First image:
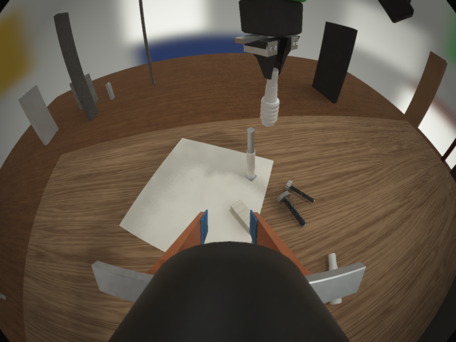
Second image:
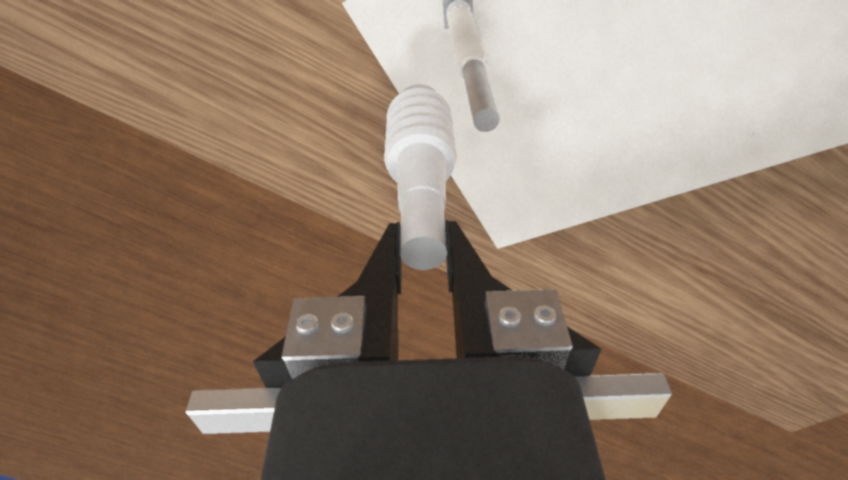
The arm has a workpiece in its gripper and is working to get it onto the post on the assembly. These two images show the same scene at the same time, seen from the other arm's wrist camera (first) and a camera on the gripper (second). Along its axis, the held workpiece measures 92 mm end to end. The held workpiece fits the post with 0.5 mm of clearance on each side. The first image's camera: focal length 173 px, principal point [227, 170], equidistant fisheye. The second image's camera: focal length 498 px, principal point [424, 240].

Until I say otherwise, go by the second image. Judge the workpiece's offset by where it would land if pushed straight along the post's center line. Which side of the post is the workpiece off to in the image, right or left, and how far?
Left, 28.4 mm
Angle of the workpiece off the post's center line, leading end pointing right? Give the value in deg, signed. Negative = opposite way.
1
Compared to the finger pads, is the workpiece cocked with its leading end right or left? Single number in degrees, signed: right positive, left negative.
0
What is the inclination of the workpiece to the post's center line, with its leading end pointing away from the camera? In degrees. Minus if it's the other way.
1
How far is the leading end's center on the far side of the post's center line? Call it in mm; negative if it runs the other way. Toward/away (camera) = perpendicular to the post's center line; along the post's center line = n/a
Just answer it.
-14.4
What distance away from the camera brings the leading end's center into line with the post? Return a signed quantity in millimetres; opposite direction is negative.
14.4
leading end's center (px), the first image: [268, 122]
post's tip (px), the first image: [250, 129]
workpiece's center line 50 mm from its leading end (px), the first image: [270, 96]
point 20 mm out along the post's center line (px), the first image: [250, 120]
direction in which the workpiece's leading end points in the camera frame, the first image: [0.08, 0.55, 0.83]
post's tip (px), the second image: [486, 120]
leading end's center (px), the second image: [419, 106]
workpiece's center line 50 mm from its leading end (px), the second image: [421, 172]
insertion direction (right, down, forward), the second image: [-0.04, -0.69, 0.72]
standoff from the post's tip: 1.6 mm
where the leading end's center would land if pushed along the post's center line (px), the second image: [418, 104]
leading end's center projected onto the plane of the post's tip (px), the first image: [268, 123]
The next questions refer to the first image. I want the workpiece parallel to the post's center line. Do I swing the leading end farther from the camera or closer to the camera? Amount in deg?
0°
